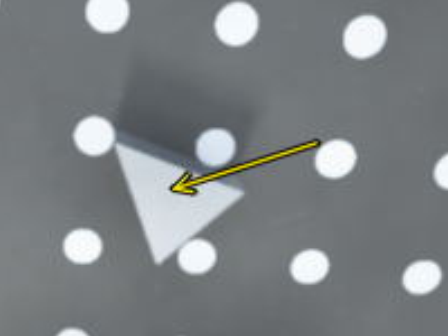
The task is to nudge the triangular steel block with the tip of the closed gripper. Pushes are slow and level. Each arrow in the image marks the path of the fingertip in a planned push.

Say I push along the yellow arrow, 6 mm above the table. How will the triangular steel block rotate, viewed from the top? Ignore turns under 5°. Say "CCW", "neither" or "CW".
CW
